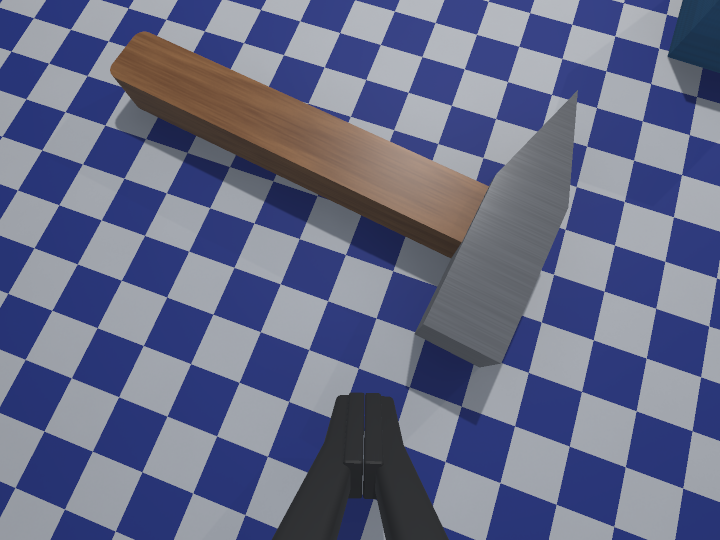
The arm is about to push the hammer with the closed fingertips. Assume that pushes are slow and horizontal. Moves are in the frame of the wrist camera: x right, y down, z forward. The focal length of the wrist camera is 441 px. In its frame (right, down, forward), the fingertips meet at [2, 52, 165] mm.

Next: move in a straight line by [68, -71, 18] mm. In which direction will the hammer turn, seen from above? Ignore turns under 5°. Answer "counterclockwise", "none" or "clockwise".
counterclockwise

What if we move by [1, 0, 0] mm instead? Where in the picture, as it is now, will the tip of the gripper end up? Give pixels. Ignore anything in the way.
[368, 408]

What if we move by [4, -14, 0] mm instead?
[374, 371]
